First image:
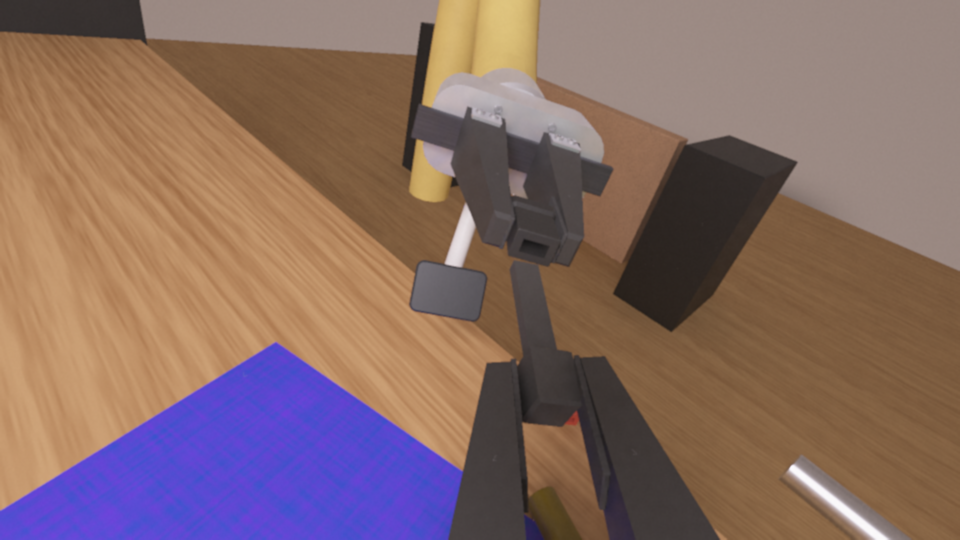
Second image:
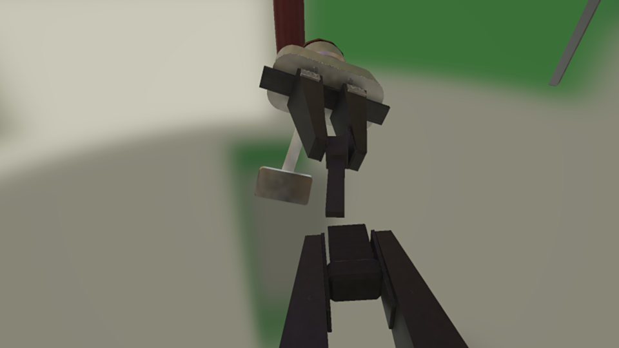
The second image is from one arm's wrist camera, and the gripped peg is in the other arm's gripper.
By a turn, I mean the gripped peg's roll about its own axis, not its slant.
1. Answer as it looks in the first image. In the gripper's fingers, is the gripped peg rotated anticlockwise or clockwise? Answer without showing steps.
clockwise

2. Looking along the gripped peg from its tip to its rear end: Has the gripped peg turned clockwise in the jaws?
no

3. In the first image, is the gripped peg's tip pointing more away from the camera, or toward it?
away

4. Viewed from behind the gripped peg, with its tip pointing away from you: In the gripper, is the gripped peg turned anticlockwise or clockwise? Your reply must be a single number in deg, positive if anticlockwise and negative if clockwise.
-22

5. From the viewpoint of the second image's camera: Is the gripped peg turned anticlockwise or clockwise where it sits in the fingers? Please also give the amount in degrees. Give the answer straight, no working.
anticlockwise, 22°
